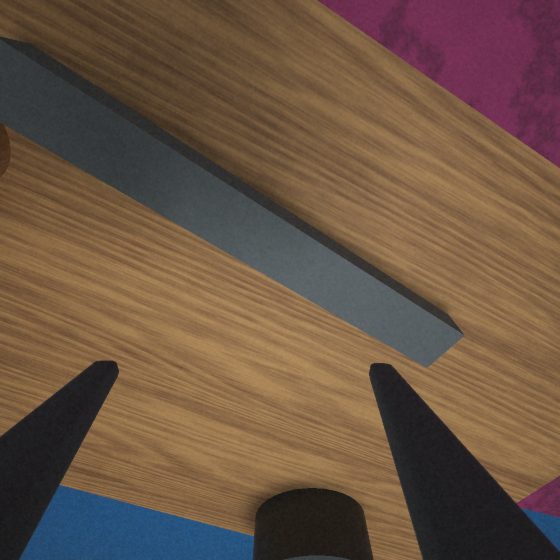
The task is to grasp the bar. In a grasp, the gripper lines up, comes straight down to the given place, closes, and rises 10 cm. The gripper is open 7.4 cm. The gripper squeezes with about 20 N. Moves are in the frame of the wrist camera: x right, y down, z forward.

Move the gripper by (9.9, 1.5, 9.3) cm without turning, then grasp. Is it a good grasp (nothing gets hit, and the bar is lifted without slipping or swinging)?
No.

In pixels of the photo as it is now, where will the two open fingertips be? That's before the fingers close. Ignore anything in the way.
(368, 351) and (496, 352)

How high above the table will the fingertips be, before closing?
1.7 cm

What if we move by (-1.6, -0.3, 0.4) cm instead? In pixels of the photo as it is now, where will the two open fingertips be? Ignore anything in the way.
(72, 354) and (313, 356)

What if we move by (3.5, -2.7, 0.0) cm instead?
(236, 276) and (488, 279)

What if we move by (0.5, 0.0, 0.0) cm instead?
(134, 367) and (385, 369)
